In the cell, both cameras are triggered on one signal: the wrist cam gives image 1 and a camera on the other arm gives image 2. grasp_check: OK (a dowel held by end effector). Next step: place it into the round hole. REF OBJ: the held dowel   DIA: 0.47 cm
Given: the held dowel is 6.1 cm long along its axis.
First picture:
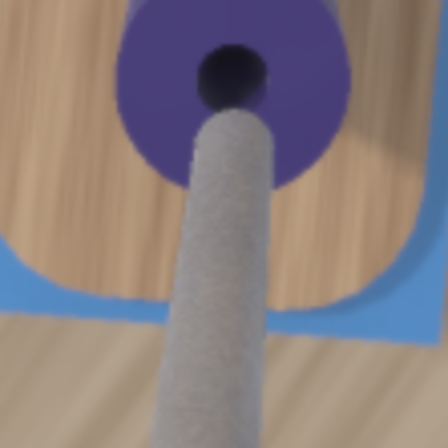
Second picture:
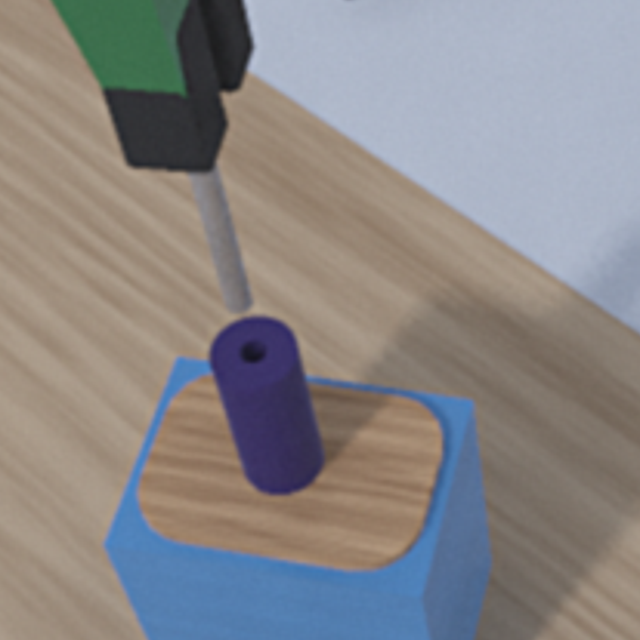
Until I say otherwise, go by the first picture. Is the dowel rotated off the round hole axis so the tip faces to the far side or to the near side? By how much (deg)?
Near side, 1°
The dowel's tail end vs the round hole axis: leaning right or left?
Left
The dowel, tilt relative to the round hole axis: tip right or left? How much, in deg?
Right, 2°
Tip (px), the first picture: [234, 148]
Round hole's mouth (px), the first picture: [232, 80]
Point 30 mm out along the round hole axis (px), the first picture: [234, 245]
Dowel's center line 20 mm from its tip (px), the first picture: [220, 285]
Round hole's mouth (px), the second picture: [253, 351]
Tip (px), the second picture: [239, 302]
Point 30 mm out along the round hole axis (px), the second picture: [223, 246]
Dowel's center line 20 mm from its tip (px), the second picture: [220, 232]
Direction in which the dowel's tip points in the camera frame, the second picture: [0.02, 0.60, 0.80]
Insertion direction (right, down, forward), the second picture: [0.04, 0.63, 0.78]
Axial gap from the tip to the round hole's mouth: 14.5 mm
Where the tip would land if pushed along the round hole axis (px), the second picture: [253, 351]
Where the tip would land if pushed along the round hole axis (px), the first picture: [233, 79]
